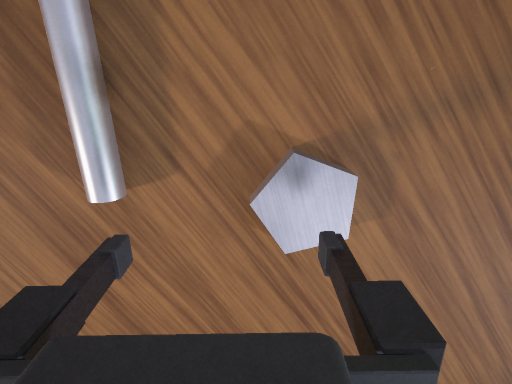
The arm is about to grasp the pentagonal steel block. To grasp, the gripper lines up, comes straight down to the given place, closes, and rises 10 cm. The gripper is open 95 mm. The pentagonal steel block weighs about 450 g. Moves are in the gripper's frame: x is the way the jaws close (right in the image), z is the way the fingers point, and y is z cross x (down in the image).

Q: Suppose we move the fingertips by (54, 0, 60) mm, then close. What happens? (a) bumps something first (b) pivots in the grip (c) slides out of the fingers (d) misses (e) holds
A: e

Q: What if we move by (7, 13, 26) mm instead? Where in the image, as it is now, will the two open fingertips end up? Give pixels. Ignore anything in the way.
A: (162, 244) and (320, 241)

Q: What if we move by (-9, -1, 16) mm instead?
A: (126, 233) and (297, 230)

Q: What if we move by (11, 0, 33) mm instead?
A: (170, 220) and (326, 217)

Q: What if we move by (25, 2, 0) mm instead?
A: (180, 249) and (367, 247)

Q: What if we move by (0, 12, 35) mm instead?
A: (155, 235) and (306, 233)

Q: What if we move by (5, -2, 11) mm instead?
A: (147, 233) and (323, 231)

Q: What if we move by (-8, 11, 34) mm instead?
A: (142, 235) and (294, 233)

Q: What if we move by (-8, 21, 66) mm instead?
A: (159, 228) and (288, 226)
